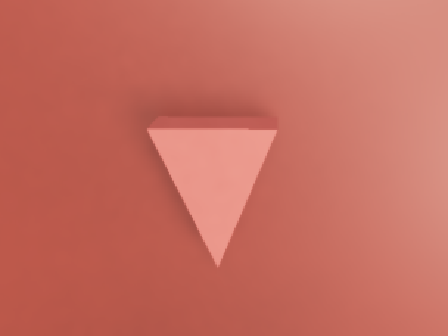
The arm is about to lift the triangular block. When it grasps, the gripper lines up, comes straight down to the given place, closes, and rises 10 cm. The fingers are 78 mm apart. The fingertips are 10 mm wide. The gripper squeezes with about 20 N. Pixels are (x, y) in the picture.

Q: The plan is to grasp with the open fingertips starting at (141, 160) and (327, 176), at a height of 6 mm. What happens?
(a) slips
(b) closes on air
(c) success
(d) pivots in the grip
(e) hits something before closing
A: c
